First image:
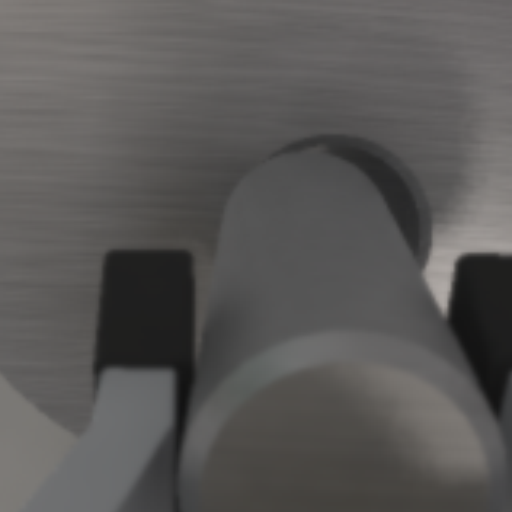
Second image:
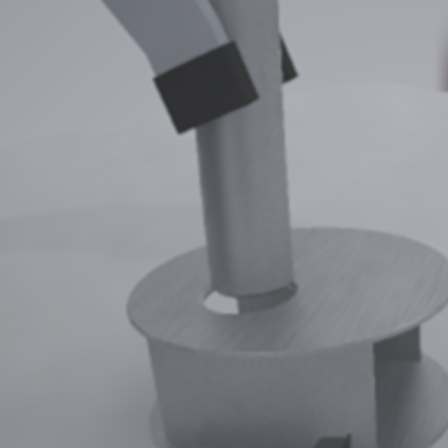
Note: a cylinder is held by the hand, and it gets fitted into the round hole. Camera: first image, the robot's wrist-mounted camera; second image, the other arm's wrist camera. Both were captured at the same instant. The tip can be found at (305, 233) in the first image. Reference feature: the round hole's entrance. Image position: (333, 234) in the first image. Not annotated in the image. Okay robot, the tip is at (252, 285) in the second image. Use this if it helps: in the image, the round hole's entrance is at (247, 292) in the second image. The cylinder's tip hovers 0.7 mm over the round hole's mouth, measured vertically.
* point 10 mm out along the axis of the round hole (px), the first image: (339, 247)
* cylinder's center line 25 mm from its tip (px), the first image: (311, 269)
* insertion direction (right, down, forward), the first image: [0.05, -0.34, 0.94]
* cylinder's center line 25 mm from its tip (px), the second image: (246, 216)
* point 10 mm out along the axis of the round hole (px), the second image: (244, 265)
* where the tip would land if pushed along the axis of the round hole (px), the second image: (253, 287)
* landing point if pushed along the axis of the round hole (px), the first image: (305, 232)
